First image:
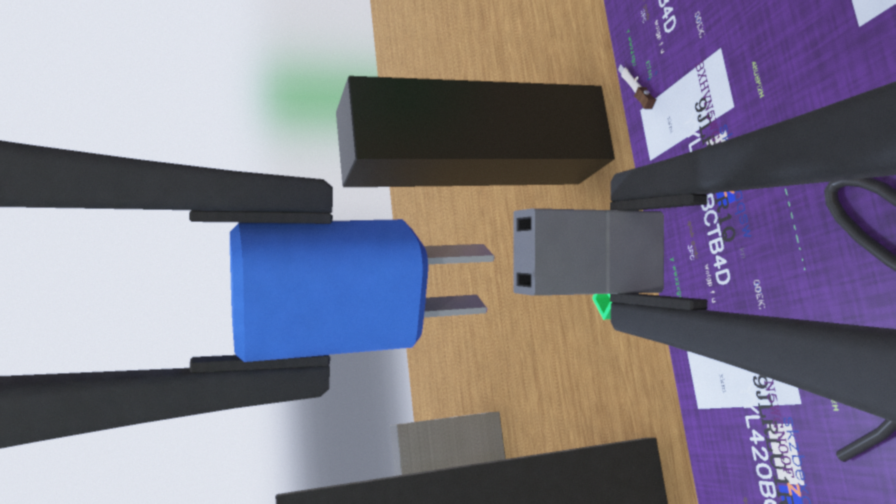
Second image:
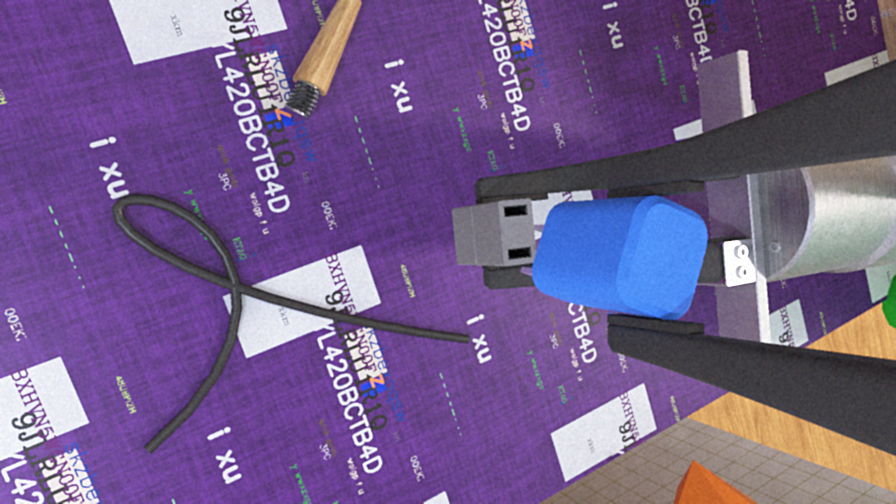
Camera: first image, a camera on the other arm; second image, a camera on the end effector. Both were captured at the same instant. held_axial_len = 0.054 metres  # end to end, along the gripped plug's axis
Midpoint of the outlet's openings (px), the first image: (523, 251)
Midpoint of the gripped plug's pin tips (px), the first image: (486, 278)
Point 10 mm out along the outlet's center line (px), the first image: (482, 251)
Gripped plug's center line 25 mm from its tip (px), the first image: (376, 284)
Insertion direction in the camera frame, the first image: [0.95, 0.00, 0.32]
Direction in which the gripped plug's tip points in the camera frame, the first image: [0.95, -0.04, 0.32]
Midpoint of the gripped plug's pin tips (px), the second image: (535, 251)
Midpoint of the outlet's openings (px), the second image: (517, 232)
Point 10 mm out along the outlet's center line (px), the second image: (535, 230)
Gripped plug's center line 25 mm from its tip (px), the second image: (587, 254)
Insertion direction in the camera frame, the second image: [-0.40, 0.01, 0.92]
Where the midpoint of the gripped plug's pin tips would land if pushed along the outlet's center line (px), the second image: (519, 251)
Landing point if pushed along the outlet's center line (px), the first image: (523, 277)

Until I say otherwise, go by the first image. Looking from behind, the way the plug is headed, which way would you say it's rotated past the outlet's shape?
Clockwise.

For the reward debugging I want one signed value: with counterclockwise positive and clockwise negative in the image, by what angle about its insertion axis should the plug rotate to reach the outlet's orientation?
23.9°

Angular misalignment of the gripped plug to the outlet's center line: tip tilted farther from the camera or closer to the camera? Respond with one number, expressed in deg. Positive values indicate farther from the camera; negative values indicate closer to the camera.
0.0

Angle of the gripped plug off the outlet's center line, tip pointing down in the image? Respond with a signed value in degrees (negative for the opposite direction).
-2.1

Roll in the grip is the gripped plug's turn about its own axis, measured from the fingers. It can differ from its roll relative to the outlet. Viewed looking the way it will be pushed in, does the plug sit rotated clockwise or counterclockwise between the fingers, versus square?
clockwise

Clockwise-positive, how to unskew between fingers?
-17.7°
